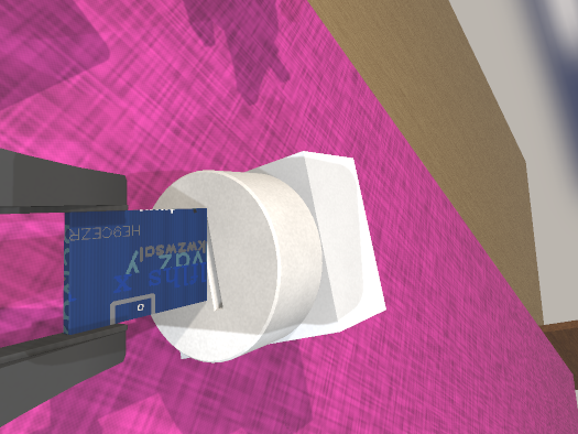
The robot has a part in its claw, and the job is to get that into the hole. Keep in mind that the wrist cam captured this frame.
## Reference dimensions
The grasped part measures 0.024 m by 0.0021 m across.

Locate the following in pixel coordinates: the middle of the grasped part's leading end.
(204, 254)

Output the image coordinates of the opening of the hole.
(210, 261)

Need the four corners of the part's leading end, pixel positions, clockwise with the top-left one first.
(201, 208), (207, 208), (207, 300), (201, 299)

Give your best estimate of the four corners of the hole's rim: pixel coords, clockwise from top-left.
(199, 217), (205, 215), (222, 307), (215, 309)

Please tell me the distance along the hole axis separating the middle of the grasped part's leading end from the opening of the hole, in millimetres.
0.2 mm

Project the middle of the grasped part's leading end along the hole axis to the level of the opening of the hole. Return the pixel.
(205, 253)

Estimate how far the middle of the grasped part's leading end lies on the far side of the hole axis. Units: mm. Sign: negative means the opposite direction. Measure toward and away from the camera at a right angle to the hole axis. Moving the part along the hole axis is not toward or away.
1.6

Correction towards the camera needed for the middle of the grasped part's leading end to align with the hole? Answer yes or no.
yes

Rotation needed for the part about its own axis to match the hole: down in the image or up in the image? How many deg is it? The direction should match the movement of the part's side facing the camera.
up, 14°

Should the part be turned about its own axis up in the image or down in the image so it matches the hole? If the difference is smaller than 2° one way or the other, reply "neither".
up
